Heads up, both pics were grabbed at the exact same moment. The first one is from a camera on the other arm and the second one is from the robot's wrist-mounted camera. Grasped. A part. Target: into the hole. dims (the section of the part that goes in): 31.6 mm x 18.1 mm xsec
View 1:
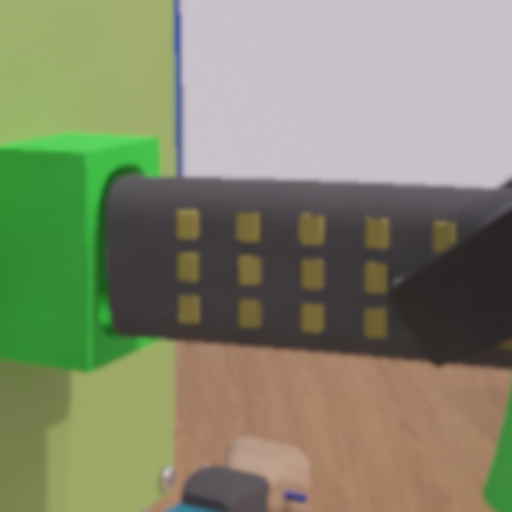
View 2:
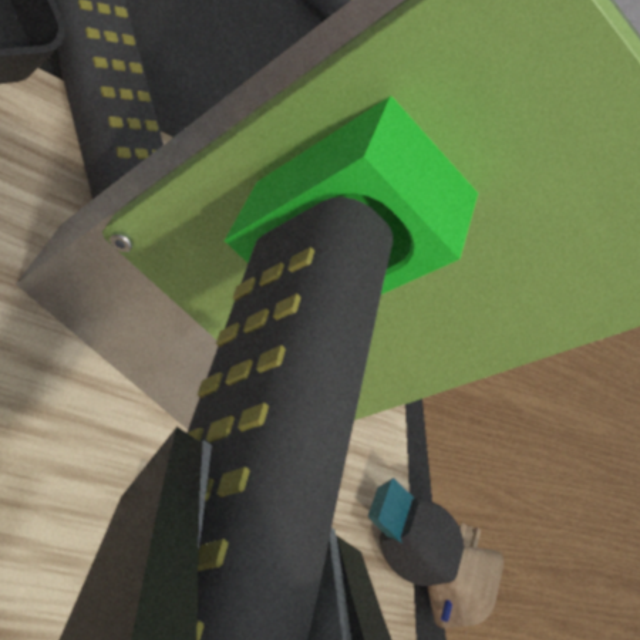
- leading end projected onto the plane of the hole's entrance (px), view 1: [116, 255]
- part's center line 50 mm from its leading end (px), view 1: [373, 269]
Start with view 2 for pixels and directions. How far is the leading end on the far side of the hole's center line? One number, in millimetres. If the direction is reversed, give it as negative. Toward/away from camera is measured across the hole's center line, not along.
-1.8
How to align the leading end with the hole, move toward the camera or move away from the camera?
away
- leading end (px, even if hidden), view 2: [321, 244]
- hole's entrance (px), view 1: [125, 251]
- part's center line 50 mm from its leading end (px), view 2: [263, 444]
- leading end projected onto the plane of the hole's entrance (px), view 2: [324, 238]
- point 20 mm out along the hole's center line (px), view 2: [307, 315]
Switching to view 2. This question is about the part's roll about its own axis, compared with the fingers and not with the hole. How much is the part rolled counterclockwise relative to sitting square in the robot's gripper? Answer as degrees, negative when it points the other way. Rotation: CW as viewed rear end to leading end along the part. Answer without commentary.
-14
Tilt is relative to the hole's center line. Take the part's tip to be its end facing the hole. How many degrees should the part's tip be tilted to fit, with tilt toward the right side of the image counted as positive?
6°
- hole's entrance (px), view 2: [335, 249]
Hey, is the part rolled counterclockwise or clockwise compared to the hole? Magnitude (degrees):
clockwise, 2°
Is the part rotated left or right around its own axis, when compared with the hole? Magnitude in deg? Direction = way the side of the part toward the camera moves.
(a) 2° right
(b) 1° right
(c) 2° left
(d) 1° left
a
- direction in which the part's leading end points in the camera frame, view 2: [0.24, -0.70, 0.67]
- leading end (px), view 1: [125, 256]
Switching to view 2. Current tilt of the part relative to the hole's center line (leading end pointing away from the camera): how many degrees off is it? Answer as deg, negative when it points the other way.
0
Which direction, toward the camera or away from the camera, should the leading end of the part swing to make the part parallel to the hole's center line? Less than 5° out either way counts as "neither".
neither
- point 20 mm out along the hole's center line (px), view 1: [216, 262]
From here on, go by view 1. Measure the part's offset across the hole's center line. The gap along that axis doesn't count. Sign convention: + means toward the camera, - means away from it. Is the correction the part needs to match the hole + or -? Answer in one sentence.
The correction is -.
